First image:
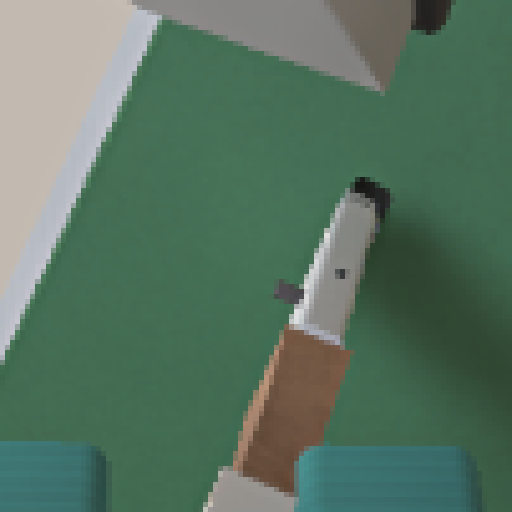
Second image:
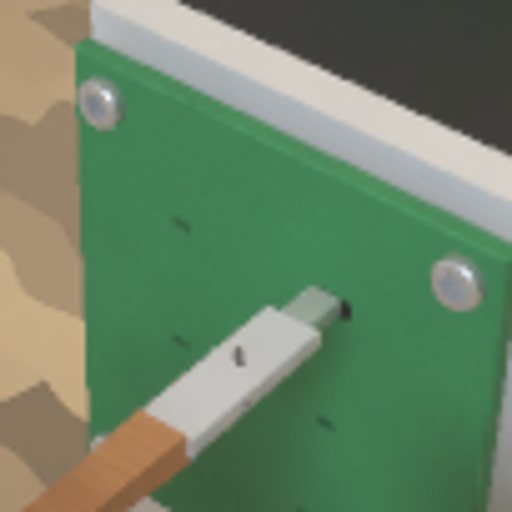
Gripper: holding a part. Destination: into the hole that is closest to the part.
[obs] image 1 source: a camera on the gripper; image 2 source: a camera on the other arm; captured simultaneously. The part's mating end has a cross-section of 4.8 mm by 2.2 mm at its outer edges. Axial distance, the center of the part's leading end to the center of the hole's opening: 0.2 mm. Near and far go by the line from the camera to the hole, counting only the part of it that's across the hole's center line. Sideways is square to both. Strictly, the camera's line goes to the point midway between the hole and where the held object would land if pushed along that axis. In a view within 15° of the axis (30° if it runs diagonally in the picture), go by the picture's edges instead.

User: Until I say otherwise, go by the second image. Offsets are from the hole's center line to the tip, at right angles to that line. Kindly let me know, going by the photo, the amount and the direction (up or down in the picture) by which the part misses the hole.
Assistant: Up, 0.9 mm
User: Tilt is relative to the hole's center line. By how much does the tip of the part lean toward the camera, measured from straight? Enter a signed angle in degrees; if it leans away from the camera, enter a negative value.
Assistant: 4°
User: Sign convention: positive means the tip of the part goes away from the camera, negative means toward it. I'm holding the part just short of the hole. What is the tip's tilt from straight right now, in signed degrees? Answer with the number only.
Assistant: -4
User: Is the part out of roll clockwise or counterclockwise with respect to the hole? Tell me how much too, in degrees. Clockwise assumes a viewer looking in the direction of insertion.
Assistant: Counterclockwise, 3°
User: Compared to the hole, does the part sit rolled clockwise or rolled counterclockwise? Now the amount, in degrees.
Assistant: Counterclockwise, 3°
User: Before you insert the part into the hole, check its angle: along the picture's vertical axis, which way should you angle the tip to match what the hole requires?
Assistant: Down
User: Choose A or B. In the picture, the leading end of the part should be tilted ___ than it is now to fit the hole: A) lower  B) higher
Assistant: A
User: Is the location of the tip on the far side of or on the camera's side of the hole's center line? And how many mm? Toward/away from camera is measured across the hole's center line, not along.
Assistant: 0.0 mm
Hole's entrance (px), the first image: [360, 217]
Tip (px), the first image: [348, 223]
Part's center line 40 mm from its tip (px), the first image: [270, 474]
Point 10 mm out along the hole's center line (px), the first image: [333, 264]
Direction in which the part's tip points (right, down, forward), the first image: [0.16, -0.27, 0.95]
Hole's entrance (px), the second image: [332, 303]
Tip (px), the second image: [326, 298]
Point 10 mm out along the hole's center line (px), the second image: [277, 345]
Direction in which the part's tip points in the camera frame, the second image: [0.55, -0.50, 0.67]
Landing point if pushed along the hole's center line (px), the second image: [327, 297]
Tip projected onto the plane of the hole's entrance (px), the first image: [349, 222]
